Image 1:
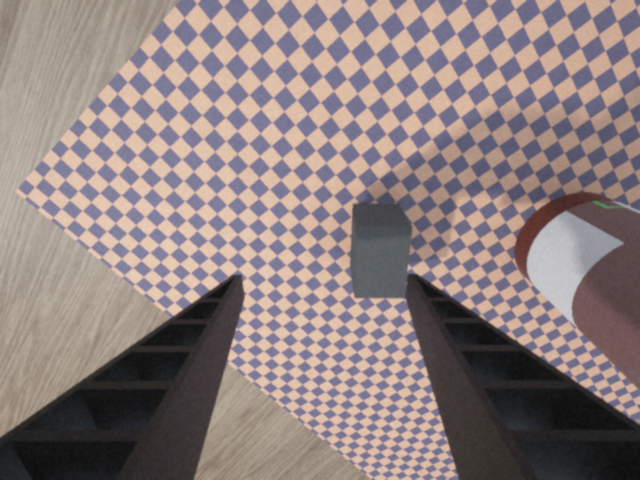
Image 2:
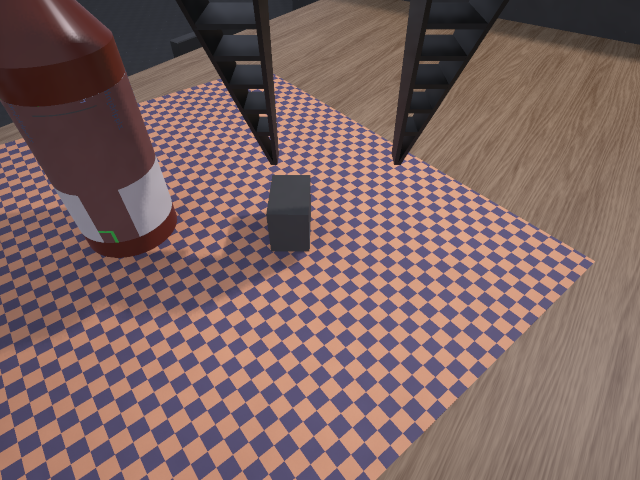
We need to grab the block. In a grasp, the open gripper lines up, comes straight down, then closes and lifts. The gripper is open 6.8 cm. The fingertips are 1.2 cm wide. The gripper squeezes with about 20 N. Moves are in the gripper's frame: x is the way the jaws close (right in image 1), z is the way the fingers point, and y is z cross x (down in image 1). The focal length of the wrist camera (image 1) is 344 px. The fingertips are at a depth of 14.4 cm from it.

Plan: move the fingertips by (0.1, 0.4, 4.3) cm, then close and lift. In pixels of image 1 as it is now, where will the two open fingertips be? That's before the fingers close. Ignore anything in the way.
(262, 247) and (389, 246)

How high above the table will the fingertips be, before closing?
2.5 cm

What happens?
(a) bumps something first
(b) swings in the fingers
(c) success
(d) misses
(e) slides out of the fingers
a
